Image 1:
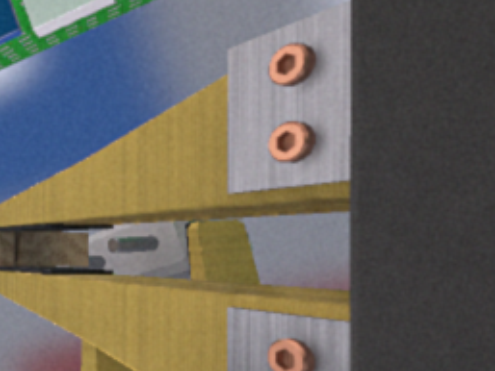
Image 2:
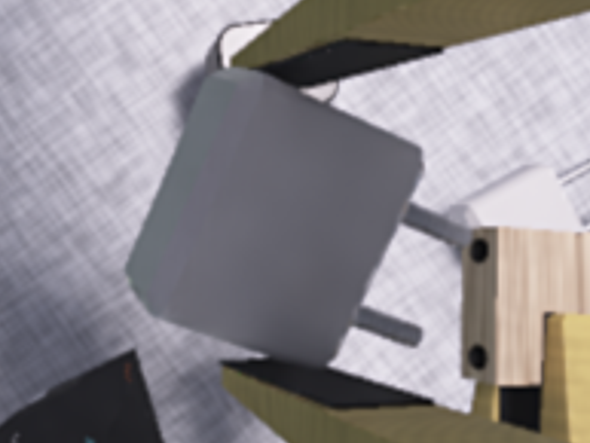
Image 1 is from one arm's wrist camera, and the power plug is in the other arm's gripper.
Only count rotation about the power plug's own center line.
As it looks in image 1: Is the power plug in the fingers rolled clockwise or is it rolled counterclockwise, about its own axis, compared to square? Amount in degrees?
14° counterclockwise
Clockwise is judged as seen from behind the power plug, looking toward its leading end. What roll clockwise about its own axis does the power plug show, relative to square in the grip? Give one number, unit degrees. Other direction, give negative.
14
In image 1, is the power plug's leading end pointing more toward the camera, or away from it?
Toward
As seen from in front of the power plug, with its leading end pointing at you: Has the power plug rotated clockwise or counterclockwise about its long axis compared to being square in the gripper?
Counterclockwise
